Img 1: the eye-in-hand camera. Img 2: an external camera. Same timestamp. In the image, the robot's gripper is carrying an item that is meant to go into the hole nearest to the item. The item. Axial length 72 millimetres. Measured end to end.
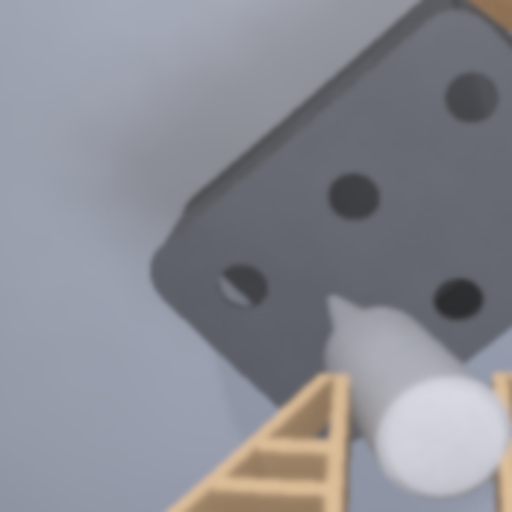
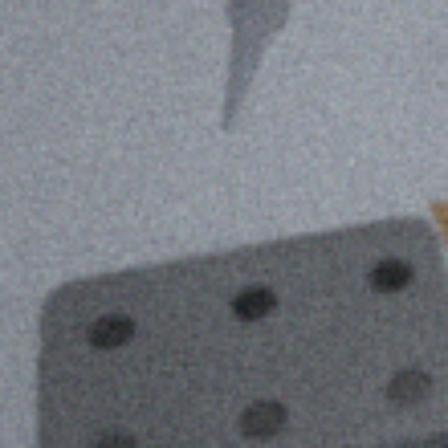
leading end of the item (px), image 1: x=333, y=300
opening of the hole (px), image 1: x=353, y=197
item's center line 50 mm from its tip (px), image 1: x=399, y=384
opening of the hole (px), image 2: x=253, y=303
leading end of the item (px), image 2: x=226, y=129
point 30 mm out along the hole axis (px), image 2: x=236, y=225
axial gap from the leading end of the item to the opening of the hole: 61.8 mm
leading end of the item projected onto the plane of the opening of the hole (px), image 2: x=260, y=295
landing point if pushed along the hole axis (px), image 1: x=354, y=185

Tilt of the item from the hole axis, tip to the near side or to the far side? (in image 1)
far side

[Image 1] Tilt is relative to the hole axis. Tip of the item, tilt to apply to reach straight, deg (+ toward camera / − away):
15°

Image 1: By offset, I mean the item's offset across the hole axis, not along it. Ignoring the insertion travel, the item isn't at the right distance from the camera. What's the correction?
Move it farther from the camera.

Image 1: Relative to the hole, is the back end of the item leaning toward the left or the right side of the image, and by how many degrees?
Toward the right side, 11 degrees

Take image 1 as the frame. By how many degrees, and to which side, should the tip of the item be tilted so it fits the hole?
11° to the right

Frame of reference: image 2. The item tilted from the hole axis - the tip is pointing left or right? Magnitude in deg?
left, 19 degrees

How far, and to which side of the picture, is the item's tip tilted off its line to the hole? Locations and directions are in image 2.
19° to the left
